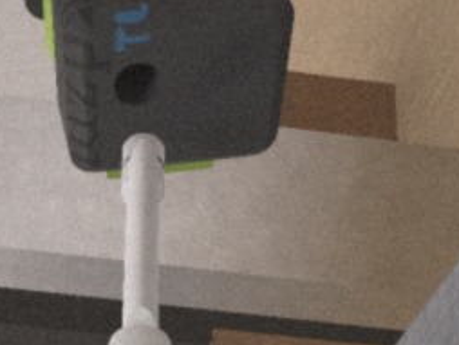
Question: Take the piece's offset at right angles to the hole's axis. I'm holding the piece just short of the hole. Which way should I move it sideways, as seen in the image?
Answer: Right.

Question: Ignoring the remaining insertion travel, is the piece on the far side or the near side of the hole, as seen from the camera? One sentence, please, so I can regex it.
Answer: It is on the far side.

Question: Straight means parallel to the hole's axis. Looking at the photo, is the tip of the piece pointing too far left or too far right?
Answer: It's pointing too far right.

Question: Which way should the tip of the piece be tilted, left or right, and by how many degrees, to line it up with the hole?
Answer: Left, 11 degrees
